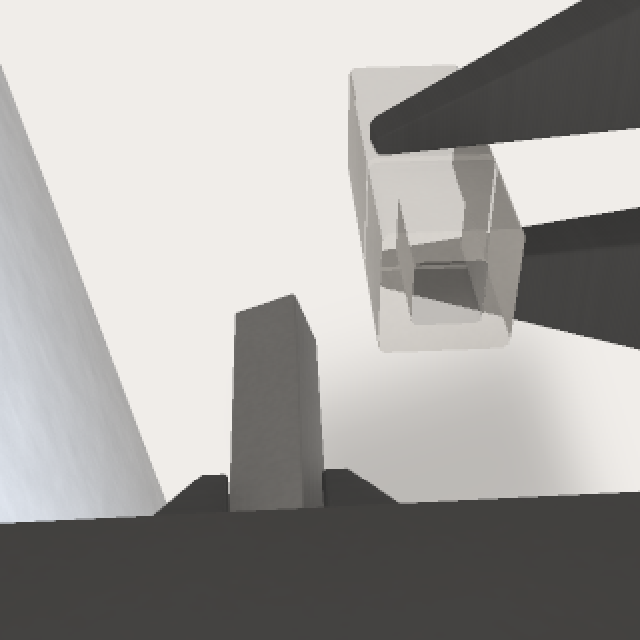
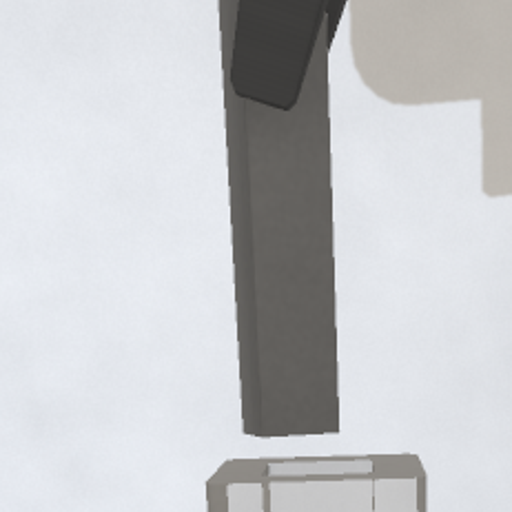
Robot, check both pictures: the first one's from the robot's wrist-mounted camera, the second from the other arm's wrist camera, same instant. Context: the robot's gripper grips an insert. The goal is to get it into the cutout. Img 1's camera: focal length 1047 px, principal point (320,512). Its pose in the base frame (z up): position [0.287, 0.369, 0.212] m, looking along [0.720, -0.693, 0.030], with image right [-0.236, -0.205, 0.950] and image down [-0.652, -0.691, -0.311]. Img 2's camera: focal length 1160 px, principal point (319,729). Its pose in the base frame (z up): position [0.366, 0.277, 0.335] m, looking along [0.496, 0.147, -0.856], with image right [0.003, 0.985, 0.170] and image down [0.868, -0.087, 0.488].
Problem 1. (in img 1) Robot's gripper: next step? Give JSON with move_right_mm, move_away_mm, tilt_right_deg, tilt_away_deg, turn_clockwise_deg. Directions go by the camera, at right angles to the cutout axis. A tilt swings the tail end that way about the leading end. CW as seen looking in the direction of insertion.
{"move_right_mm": 22.2, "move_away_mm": -0.2, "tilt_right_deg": 1, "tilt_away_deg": 0, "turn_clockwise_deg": 20}
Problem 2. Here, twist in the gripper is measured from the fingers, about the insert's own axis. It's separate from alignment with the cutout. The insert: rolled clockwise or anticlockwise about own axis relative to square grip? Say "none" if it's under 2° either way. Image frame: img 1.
anticlockwise
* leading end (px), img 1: (276,328)
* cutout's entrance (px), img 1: (448,293)
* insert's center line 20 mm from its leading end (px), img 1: (277,430)
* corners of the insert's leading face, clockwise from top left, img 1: (233,313), (294,293), (317,343), (258,362)
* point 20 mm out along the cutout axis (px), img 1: (475,390)
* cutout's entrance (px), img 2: (318,467)
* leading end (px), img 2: (290,432)
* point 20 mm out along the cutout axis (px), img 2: (310,209)
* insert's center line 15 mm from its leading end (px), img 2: (283,275)
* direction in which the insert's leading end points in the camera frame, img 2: [0.04, 0.95, 0.31]
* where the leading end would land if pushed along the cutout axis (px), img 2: (290,443)
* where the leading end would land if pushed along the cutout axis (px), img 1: (275,324)
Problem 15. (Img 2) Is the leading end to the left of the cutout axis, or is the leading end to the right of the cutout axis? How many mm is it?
2.5 mm left
